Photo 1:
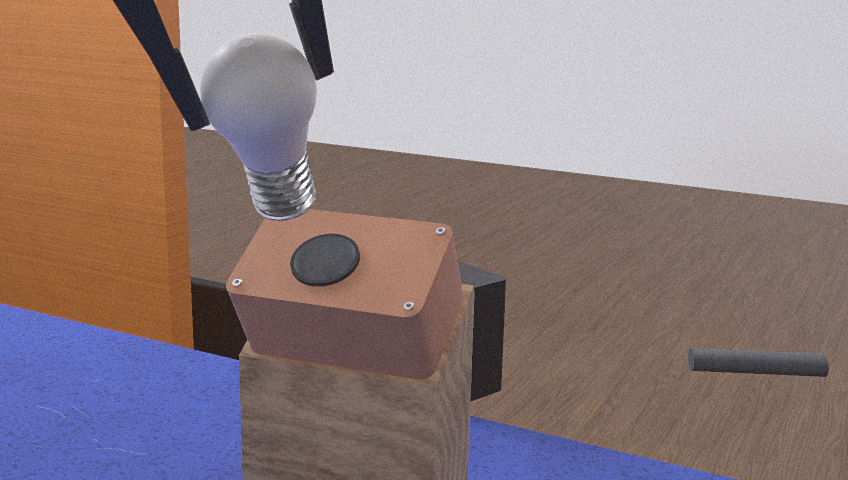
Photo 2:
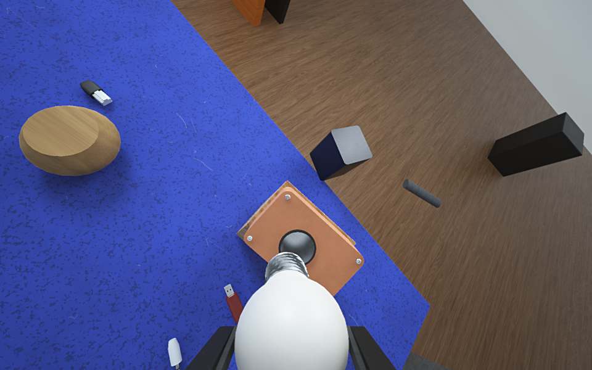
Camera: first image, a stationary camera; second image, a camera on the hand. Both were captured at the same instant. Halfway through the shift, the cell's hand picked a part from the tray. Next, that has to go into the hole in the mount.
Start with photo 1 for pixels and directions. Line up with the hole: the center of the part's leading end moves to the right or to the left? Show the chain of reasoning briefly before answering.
Leading end at (285, 201), hole at (324, 257)
Gap along the axis ≈ 37.2 mm
Pushed straight in, it lands at (306, 265)
Its miss has a component of 20.0 px to the left
Scale that way ≈ 2.32 px/mm
Offset = 20.0 / 2.32 = 8.6 mm
Final answer: Right
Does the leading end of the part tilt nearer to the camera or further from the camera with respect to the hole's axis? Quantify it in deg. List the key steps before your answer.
Leading end at (285, 201)
50 mm back along its center line: (260, 99)
If it were straight, that would be at (253, 102)
The difference has a component of 0.6 px further from the camera
At about 1.48 px/mm, that's 0.6 / 1.48 = 0.4 mm
Its rear end leans asin(0.4 / 50) = 0° that way
Final answer: 0°
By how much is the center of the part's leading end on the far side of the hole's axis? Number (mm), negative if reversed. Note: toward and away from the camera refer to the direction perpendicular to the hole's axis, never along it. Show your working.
Photo 1: leading end at (285, 201), hole at (324, 257)
Photo 2: leading end at (286, 270), hole at (297, 248)
Let g be the gap along the axis, d the offset away from photo 1's camera, and s the offset to the right in photo 1
s ≈ -8.6 mm
In photo 1 it looks 26.4 mm out along the axis: 0.74 g + 0.68 d + 0.01 s = 26.4
In photo 2 it looks 12.5 mm out along the axis: 0.36 g - 0.9 d + 0.24 s = 12.5
Solving: g = 37.0 mm, d = -1.4 mm
Final answer: -1.4
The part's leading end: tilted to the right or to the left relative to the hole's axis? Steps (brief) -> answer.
Leading end at (285, 201)
50 mm back along its center line: (260, 99)
If it were straight, that would be at (253, 102)
The difference has a component of 7.5 px to the right
At about 2.69 px/mm, that's 7.5 / 2.69 = 2.8 mm
Its rear end leans asin(2.8 / 50) = 3° that way, so its leading end points to the left
Final answer: Left
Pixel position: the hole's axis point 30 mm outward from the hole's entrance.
(309, 206)
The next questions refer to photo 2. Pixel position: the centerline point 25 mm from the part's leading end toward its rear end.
(288, 293)
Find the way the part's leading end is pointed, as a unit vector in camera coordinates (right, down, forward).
[-0.09, -0.07, 0.99]
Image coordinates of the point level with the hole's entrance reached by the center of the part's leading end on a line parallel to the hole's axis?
(286, 248)
